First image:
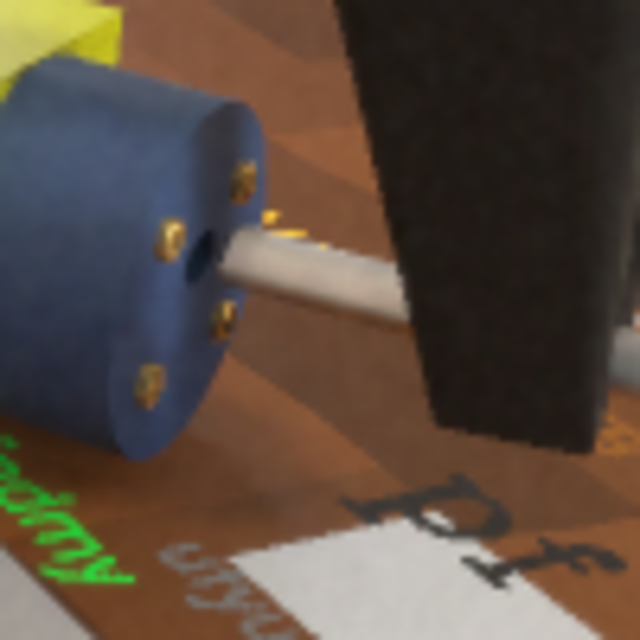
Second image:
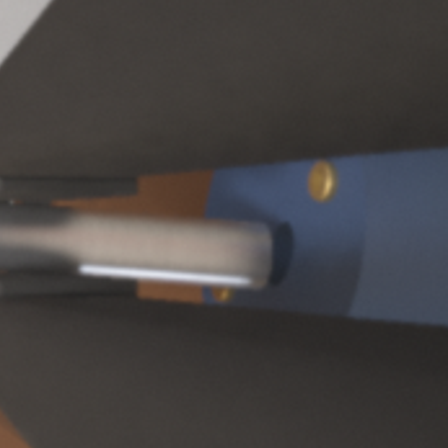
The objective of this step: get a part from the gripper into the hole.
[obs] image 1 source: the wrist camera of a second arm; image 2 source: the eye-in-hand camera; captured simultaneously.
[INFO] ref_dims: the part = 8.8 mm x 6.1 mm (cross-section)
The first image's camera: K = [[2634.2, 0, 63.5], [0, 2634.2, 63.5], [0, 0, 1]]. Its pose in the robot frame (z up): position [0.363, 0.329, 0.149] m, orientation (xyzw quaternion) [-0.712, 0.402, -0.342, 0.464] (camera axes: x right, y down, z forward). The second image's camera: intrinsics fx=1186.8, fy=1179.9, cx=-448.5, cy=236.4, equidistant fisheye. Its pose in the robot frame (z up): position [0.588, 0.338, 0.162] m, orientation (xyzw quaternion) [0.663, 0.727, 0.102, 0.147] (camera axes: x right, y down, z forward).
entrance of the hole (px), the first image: [199, 257]
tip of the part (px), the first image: [229, 253]
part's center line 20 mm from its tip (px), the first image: [391, 297]
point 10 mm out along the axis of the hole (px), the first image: [277, 281]
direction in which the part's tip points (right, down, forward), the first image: [-0.90, -0.23, 0.37]
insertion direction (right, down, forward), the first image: [-0.89, -0.25, 0.39]
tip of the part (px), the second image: [264, 256]
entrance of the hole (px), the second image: [280, 254]
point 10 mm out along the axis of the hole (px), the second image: [219, 246]
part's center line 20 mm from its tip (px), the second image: [135, 246]
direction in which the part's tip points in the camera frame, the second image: [1.00, 0.07, -0.05]
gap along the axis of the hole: 3.6 mm
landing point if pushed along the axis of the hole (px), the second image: [285, 259]
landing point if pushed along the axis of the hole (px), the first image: [202, 245]
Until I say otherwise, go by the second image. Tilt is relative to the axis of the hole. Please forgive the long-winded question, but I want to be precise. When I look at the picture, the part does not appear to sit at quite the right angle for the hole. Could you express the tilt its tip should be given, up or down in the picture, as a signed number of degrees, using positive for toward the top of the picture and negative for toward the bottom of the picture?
-2°
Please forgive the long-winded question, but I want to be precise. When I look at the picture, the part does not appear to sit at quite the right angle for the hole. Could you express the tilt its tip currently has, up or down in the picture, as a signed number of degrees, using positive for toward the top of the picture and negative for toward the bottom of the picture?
+2°
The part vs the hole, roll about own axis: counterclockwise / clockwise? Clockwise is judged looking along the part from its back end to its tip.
counterclockwise
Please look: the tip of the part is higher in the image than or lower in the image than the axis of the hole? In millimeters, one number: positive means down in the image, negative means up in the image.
0.6
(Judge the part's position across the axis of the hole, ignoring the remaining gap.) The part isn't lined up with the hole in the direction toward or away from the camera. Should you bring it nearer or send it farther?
Farther
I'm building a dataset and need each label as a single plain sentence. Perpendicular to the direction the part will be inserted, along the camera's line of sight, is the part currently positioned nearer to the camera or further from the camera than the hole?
It is positioned nearer to the camera.
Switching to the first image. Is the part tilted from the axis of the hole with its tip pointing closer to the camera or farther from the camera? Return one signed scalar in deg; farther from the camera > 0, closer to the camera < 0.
-1
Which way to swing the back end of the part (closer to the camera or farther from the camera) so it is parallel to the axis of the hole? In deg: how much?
1 deg closer
